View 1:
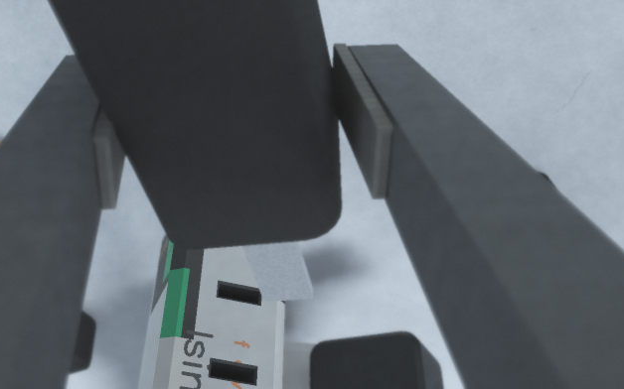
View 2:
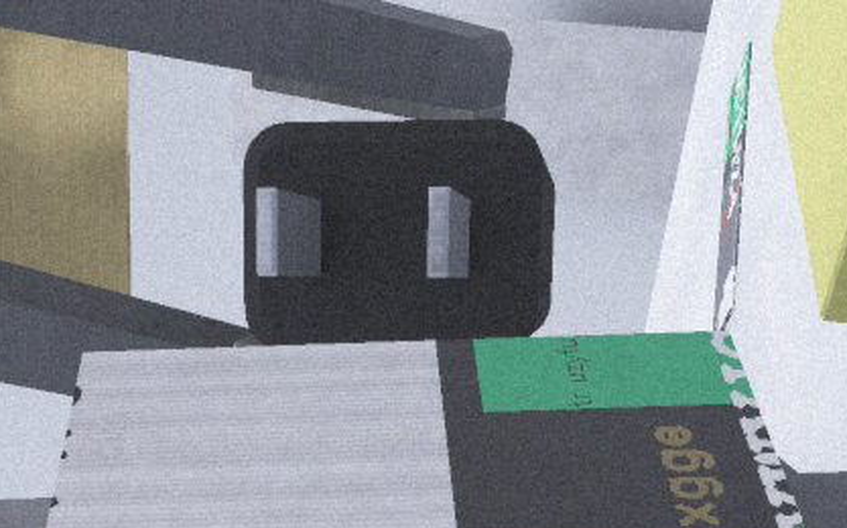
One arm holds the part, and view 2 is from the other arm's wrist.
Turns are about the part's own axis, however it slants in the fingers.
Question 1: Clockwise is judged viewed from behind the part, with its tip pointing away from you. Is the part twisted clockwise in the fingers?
Yes
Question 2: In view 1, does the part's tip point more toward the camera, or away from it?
Away
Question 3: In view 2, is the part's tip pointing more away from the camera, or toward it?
Toward
